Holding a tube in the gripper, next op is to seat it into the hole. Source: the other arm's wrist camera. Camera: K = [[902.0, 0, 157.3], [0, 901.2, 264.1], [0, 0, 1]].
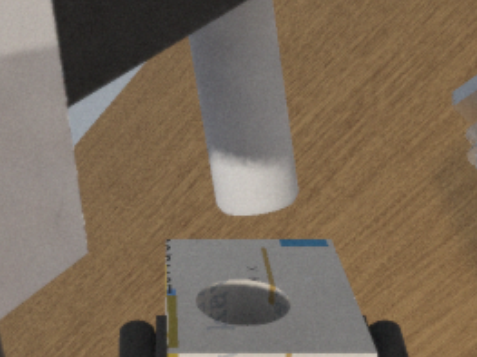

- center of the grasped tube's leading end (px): [258, 203]
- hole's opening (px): [243, 301]
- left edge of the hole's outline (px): [196, 299]
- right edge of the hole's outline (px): [290, 304]
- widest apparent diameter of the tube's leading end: 74 px
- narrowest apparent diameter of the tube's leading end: 20 px
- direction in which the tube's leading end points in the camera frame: [0.18, 0.93, 0.32]
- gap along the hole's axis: 16 mm
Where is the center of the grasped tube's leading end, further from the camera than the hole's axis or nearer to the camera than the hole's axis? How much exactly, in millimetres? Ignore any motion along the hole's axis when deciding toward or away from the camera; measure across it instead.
nearer, 1 mm
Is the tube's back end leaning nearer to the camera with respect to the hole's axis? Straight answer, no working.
no
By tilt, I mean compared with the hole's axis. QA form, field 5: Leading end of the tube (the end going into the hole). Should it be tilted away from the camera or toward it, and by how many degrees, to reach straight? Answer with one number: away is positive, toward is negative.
6.6°
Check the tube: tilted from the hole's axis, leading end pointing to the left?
no
